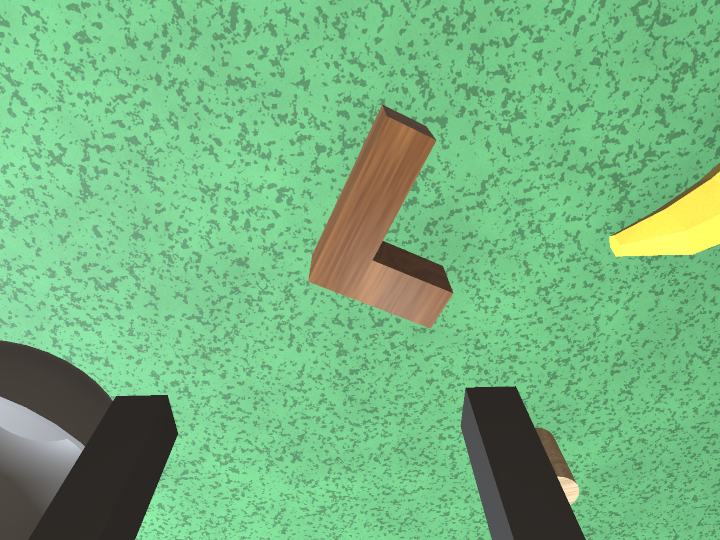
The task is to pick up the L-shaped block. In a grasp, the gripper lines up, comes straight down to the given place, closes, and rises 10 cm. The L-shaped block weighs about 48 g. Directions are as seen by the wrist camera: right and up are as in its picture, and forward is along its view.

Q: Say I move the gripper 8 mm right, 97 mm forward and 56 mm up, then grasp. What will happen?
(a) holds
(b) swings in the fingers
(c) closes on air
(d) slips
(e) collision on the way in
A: a

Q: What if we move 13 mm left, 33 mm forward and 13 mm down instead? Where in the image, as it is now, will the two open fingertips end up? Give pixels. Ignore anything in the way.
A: (174, 423) and (404, 417)

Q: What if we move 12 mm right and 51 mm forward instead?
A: (258, 372) and (464, 367)

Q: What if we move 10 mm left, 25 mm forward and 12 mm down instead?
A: (173, 425) and (414, 419)

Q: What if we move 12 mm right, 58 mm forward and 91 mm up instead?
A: (262, 137) and (460, 133)

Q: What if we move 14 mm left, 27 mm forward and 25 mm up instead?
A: (163, 313) and (402, 307)

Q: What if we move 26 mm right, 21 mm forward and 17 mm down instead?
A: (282, 447) and (530, 440)

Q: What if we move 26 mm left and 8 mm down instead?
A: (74, 443) and (365, 435)
